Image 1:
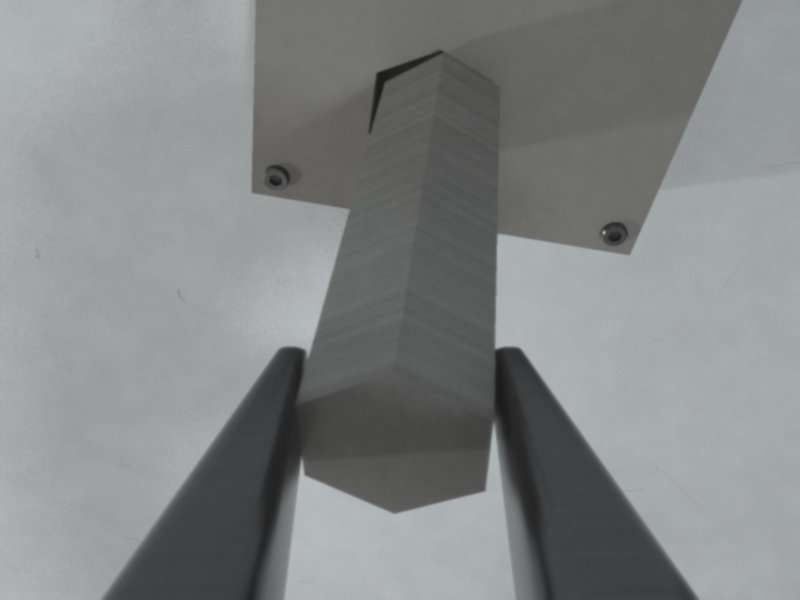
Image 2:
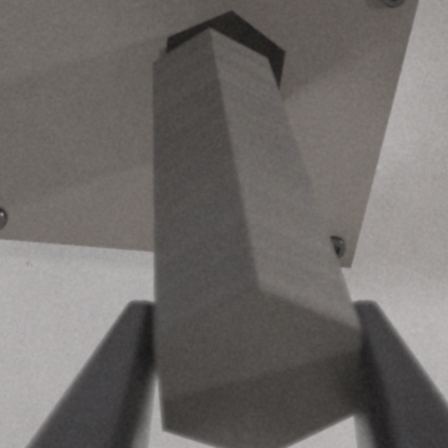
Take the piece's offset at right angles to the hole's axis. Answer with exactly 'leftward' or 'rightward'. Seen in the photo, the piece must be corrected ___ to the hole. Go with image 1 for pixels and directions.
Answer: leftward
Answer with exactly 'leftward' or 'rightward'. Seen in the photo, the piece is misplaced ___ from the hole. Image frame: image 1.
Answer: rightward
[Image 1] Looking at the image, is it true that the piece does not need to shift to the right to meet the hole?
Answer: Yes
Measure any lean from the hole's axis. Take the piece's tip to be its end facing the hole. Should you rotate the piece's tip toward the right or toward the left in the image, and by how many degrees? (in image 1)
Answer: Toward the left, 1.8°
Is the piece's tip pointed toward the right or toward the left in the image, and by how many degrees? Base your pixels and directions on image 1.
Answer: Toward the right, 1.8°
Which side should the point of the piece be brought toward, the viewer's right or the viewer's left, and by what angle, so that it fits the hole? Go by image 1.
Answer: The viewer's left, 1.8°
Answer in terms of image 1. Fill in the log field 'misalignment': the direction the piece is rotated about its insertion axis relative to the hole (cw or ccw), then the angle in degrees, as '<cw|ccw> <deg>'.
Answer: ccw 8.6
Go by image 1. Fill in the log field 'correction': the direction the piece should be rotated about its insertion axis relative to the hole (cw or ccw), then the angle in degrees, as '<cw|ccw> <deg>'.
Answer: cw 8.6
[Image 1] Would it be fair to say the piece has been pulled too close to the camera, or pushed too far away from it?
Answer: pulled
